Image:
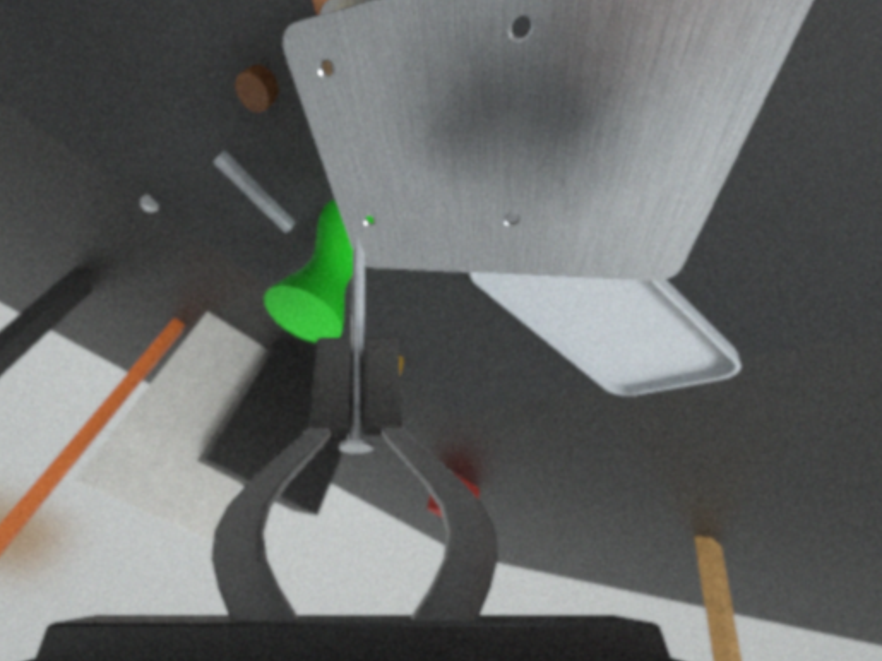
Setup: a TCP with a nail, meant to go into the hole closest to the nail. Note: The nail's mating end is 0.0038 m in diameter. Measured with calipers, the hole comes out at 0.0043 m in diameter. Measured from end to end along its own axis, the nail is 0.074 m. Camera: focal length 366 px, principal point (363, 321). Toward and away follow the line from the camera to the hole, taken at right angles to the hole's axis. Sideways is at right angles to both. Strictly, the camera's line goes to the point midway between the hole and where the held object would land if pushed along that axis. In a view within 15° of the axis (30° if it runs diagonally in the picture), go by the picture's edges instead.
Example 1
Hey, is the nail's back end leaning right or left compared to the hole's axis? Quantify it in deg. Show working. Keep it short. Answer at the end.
Tip at (358, 240)
50 mm back along its center line: (357, 363)
If it were straight, that would be at (297, 349)
The difference has a component of 58.1 px right
At about 3.45 px/mm, that's 58.1 / 3.45 = 16.8 mm
Its back end leans asin(16.8 / 50) = 20° that way, so its tip points left
So: 20° right

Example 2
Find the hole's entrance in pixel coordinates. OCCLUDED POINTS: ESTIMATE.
(369, 221)

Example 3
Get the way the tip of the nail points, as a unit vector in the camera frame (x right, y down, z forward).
[0.00, -0.83, 0.56]

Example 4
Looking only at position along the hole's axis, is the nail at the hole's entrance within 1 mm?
No

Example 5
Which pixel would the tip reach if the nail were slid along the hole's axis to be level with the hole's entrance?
(371, 218)

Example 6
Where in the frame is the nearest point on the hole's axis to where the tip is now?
(357, 243)
